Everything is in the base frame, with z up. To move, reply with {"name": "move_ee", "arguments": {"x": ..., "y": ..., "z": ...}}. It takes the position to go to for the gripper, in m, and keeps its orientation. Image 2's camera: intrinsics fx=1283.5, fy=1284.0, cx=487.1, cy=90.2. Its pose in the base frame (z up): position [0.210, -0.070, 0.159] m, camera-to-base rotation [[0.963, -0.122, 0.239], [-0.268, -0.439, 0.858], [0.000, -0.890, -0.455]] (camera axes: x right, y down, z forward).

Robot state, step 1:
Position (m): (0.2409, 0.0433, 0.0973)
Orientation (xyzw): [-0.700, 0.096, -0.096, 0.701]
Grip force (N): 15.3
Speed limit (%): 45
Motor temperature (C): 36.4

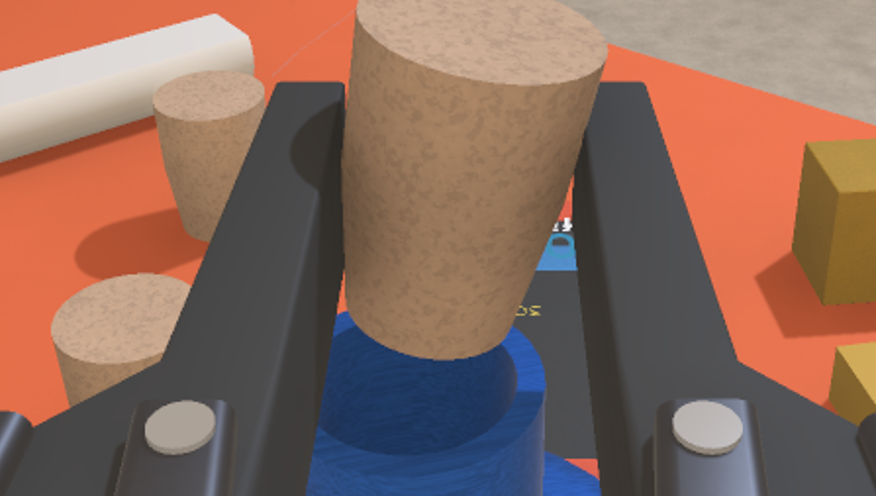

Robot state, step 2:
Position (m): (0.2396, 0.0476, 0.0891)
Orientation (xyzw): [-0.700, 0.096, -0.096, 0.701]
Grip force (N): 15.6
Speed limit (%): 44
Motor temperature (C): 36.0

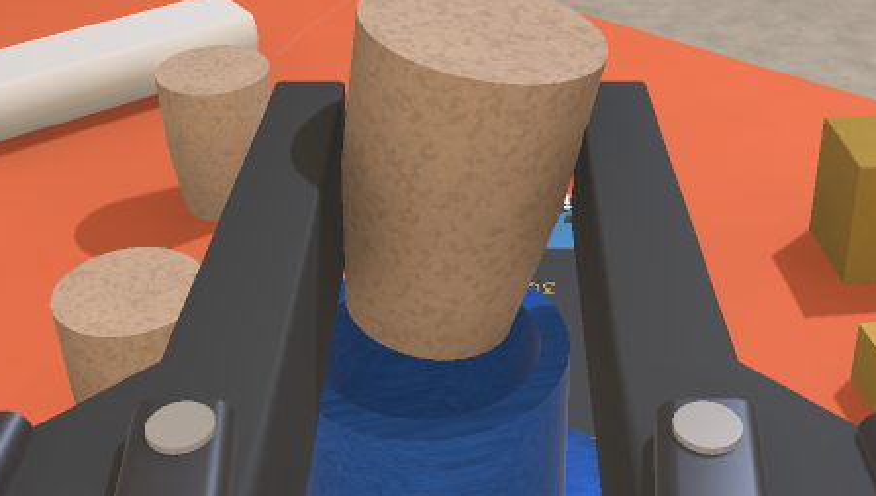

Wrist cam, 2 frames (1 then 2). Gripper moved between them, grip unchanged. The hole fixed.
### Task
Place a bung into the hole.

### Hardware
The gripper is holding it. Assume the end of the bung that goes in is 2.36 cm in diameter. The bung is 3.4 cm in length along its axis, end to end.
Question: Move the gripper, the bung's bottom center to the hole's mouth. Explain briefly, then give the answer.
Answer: Now at (0.2396, 0.0476, 0.0891)
Move by (-0.0011, -0.0039, -0.0018)
x: 0.2396 - 0.0011 = 0.2385
y: 0.0476 - 0.0039 = 0.0437
z: 0.0891 - 0.0018 = 0.0873
Answer: {"name": "move_ee", "arguments": {"x": 0.2385, "y": 0.0437, "z": 0.0873}}

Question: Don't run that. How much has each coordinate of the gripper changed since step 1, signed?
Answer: (-0.0013, 0.0043, -0.0082)
